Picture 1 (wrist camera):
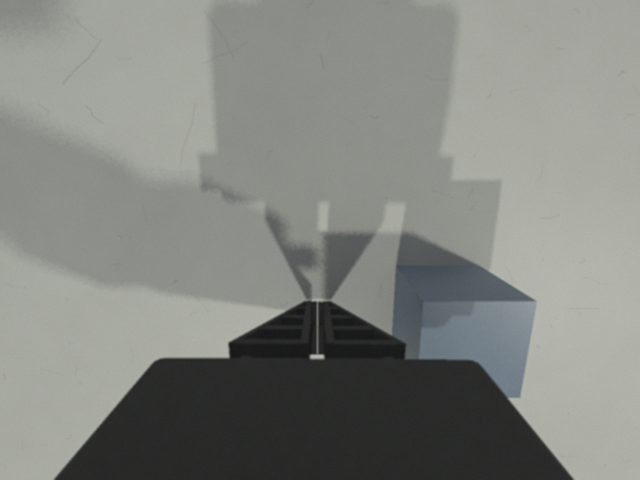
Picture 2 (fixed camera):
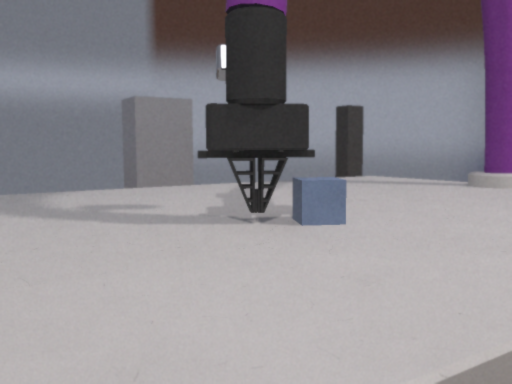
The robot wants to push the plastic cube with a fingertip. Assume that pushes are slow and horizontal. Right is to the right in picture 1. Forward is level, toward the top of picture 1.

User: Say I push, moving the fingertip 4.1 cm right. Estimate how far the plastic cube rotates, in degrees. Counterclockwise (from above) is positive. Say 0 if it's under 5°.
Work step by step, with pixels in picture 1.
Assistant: The push goes from [317, 315] to [420, 314].
In picture 1, it goes mostly right.
The center of mass is at [450, 324]. Projected to the push's height, it's at [442, 314].
The push's line passes through the center of mass.
Pushing right, through the center of mass, slides it with almost no turn.
Answer: 0
